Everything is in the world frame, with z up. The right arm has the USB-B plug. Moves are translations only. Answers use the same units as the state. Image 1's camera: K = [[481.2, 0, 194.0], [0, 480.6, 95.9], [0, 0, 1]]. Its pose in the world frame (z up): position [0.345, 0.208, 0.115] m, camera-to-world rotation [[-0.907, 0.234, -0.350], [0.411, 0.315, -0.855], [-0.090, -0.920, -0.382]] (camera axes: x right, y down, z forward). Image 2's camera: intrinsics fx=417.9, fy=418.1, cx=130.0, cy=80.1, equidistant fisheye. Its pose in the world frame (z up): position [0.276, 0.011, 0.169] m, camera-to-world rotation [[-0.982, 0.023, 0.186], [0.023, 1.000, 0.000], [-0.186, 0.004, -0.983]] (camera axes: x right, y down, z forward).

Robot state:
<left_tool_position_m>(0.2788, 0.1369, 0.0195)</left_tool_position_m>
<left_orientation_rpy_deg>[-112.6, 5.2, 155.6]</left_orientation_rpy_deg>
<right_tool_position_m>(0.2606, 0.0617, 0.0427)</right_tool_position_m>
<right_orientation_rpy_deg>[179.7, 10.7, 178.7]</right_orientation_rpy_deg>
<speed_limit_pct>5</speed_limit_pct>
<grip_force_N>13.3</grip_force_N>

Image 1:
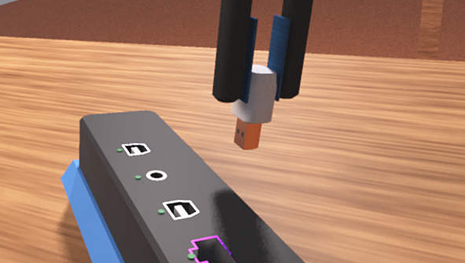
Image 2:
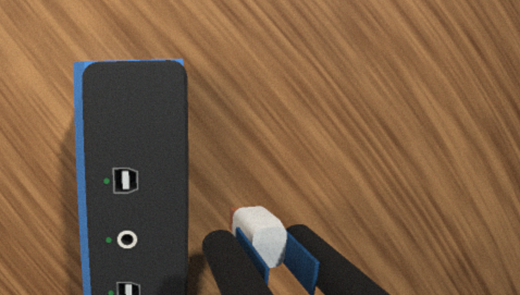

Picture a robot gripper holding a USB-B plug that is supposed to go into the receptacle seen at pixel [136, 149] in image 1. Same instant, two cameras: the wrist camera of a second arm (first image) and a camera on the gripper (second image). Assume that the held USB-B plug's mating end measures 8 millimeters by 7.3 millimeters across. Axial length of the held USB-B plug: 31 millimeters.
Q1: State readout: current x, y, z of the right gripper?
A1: (0.2606, 0.0617, 0.0427)

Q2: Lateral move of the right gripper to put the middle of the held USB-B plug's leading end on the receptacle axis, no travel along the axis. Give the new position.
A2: (0.3002, 0.0470, 0.0502)
